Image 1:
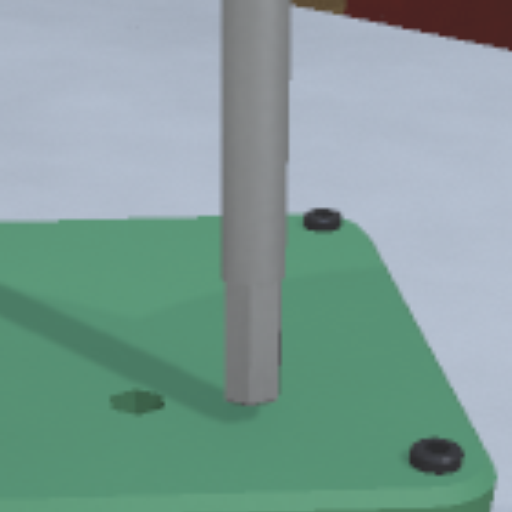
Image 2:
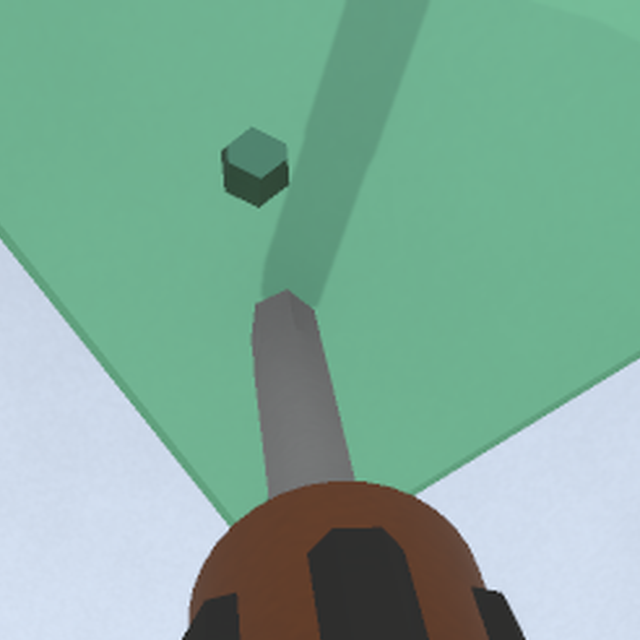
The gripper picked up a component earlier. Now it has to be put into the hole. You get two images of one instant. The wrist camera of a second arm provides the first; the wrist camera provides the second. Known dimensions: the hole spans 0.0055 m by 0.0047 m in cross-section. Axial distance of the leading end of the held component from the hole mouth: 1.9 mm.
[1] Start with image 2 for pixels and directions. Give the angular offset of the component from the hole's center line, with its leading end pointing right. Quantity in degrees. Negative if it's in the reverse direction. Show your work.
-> Leading end at [282, 323]
30 mm back along its center line: [309, 478]
If it were straight, that would be at [273, 525]
The difference has a component of 32.2 px right
At about 16.34 px/mm, that's 32.2 / 16.34 = 2.0 mm
Its back end leans asin(2.0 / 30) = 4° that way, so its leading end points left
Answer: -4
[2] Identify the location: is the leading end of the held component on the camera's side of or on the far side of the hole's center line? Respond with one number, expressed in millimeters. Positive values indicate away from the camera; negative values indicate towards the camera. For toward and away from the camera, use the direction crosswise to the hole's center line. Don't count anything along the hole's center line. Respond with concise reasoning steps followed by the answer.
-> Image 2: leading end at [282, 323], hole at [255, 168]
Image 1: leading end at [252, 398], hole at [137, 402]
Let g be the gap along the axis, d the offset away from image 2's camera, and s the offset to the right in image 2
s ≈ 2.7 mm
In image 2 it looks 10.3 mm out along the axis: 0.3 g + 0.95 d - 0.04 s = 10.3
In image 1 it looks 0.3 mm out along the axis: 0.92 g - 0.23 d + 0.33 s = 0.3
Solving: g = 1.9 mm, d = 10.3 mm
Answer: +10.3
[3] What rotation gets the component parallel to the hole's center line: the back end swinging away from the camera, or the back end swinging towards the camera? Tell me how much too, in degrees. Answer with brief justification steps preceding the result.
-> If it were straight, the component would be seen about 23° from end-on
It's seen about 17° from end-on
Its back end leans 23 - 17 = 6° towards the camera, so its leading end points away from the camera
Answer: away, 6 deg
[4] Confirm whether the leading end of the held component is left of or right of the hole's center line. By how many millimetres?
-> right, 2.7 mm
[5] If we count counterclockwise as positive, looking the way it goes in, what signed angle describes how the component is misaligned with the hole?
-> -13°
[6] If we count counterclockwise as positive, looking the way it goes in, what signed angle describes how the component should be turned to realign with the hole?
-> 13°
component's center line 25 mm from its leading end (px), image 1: [255, 70]
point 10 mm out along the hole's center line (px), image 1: [138, 288]
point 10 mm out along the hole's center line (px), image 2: [250, 218]
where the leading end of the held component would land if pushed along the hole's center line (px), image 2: [282, 313]
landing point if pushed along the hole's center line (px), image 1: [250, 419]
